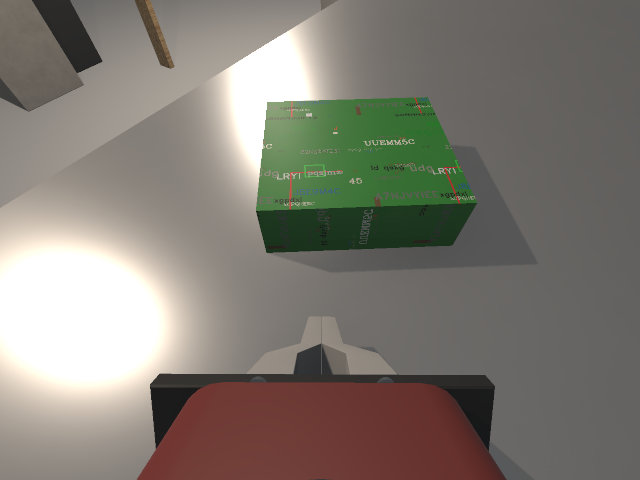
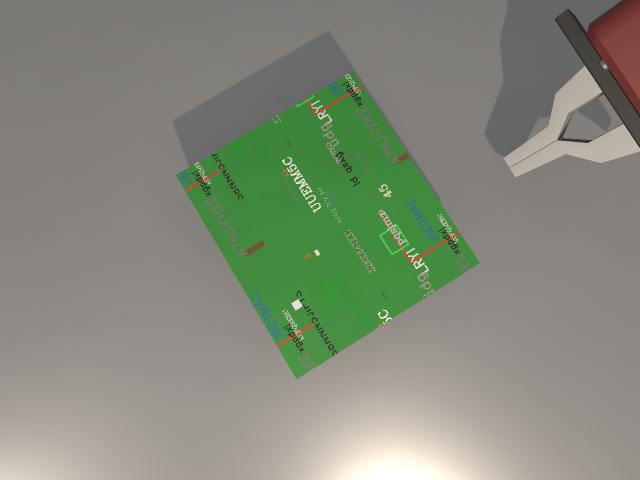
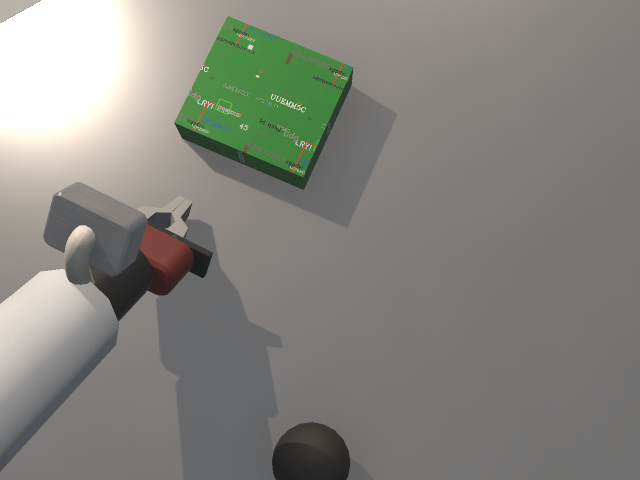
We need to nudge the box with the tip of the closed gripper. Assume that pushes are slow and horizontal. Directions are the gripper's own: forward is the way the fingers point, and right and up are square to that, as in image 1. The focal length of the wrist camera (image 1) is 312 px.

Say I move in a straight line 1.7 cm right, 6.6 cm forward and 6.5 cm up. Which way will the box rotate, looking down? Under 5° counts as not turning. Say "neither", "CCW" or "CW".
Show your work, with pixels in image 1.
The push goes from (321, 332) to (350, 185).
In image 1, it goes mostly up.
The center of mass is at (353, 168). Projected to the push's height, it's at (352, 176).
The push's line passes through the center of mass.
Pushing up, through the center of mass, slides it with almost no turn.
Answer: neither
